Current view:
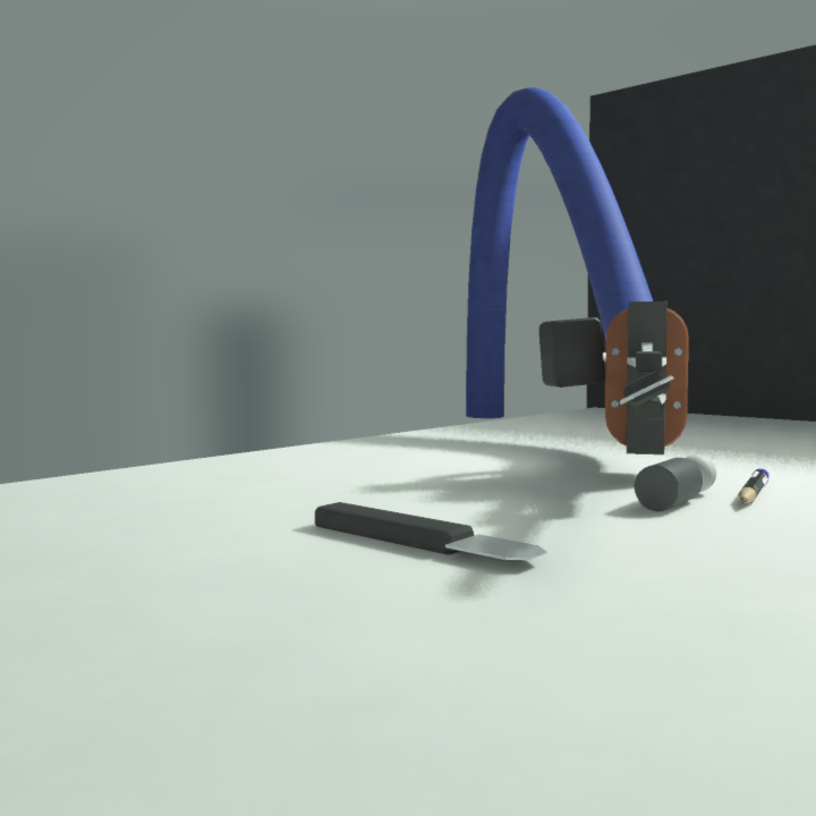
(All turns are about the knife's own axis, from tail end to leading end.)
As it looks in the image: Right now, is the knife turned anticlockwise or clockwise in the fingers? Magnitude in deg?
anticlockwise, 28°

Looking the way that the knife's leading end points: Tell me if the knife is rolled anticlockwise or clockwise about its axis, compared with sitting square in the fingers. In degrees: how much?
clockwise, 28°

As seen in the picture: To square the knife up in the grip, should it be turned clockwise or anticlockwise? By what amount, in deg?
clockwise, 28°

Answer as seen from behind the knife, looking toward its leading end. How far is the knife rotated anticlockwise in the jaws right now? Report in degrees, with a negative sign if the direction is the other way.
-28
